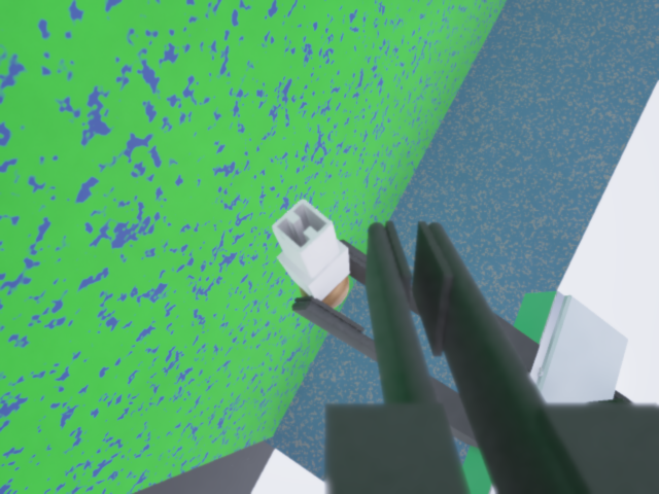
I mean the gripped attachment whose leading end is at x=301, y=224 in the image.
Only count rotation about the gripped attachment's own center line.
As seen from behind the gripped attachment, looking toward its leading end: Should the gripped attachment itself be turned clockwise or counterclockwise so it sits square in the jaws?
Clockwise
